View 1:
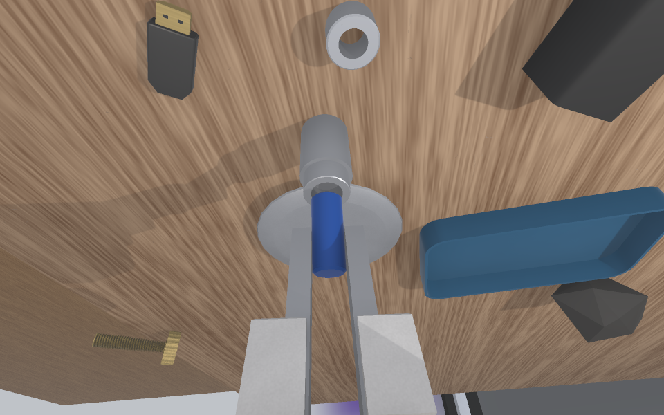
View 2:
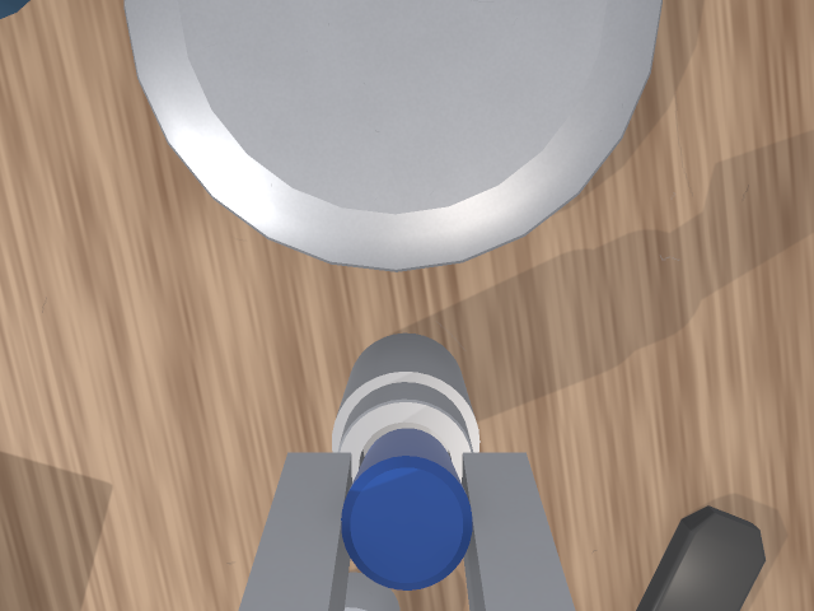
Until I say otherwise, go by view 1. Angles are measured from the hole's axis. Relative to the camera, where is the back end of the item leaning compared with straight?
Away from the camera

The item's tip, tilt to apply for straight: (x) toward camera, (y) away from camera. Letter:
y

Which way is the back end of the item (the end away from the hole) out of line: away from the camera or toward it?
Away from the camera
